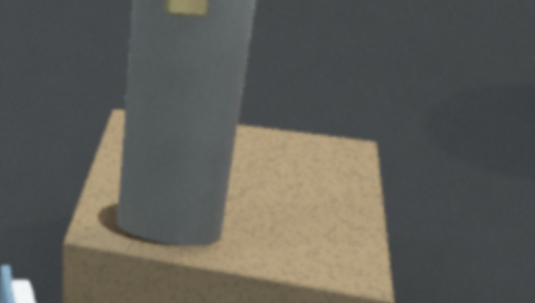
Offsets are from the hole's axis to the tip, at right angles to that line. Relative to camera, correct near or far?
Far
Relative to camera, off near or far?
Near
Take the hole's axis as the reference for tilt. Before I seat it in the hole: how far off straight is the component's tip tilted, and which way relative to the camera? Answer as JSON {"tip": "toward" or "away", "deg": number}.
{"tip": "toward", "deg": 8}
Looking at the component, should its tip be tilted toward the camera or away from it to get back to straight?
away
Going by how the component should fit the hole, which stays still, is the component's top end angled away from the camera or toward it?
The top end is angled 8 degrees away from the camera.
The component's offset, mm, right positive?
3.8 mm
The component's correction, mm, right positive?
-3.8 mm
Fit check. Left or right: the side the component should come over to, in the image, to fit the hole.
Left
